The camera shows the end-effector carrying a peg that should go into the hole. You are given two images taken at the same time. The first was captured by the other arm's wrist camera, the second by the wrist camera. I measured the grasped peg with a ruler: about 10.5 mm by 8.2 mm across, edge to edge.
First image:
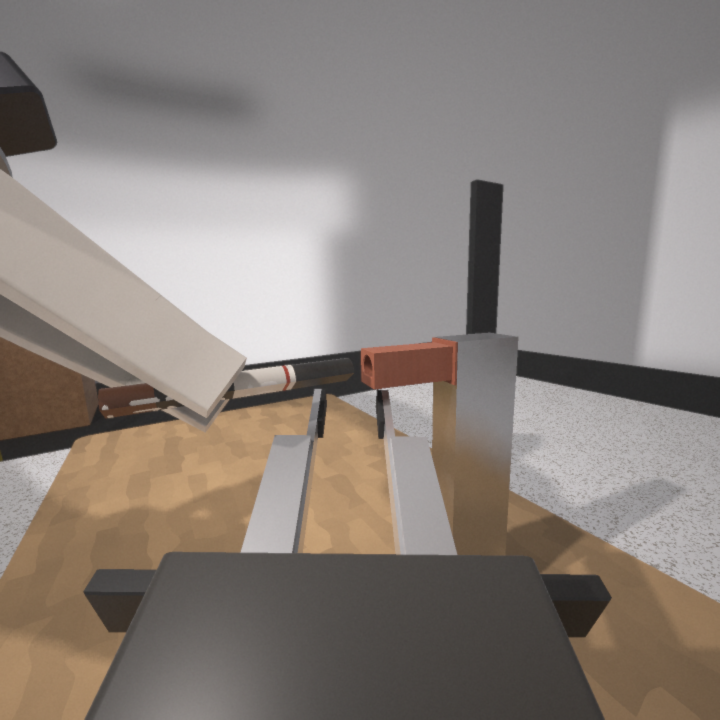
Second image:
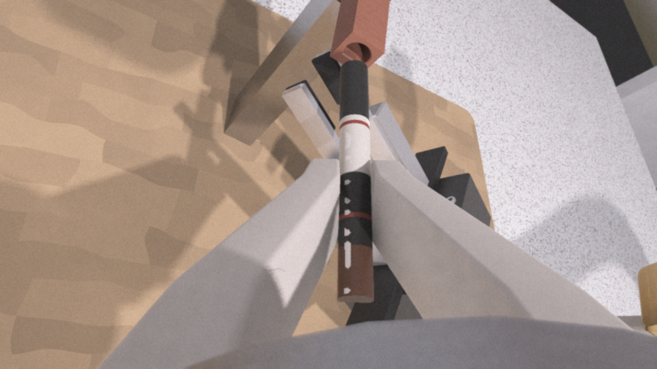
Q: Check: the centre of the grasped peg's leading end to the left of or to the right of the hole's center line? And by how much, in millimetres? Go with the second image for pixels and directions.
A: 0 mm
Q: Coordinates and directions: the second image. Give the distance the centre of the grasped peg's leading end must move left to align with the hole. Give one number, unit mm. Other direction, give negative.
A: 0
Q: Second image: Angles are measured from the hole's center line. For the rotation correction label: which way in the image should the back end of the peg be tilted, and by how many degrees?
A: Left, 7°
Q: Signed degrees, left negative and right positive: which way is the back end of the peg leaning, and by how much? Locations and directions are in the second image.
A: +7°
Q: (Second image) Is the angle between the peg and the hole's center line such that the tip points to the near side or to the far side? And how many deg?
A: Near side, 4°
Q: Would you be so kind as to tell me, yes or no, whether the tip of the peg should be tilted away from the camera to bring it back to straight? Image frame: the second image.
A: Yes
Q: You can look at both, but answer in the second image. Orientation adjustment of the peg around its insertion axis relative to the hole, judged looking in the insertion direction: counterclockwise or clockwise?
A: clockwise
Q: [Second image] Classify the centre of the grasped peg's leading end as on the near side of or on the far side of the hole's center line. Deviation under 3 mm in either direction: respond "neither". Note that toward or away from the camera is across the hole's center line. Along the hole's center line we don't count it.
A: neither
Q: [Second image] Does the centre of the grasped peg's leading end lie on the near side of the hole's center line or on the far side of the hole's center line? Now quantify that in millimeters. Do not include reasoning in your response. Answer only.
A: 0 mm
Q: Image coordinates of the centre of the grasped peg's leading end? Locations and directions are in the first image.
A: (348, 370)
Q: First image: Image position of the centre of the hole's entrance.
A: (367, 368)
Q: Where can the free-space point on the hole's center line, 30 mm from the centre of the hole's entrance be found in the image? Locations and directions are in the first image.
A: (297, 375)
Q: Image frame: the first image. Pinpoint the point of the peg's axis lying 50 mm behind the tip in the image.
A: (223, 388)
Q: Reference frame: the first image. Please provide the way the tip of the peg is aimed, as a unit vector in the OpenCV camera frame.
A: [0.89, -0.12, 0.45]
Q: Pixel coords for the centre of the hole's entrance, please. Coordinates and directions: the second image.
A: (356, 54)
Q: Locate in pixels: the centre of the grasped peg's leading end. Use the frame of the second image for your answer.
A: (354, 69)
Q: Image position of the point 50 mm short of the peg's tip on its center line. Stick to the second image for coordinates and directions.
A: (354, 187)
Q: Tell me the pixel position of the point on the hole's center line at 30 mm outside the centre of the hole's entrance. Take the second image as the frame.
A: (347, 112)
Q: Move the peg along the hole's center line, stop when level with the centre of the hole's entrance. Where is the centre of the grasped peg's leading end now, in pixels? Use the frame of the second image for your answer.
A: (356, 54)
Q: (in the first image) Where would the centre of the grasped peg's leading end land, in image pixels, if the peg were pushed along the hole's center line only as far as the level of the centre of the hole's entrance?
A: (367, 368)
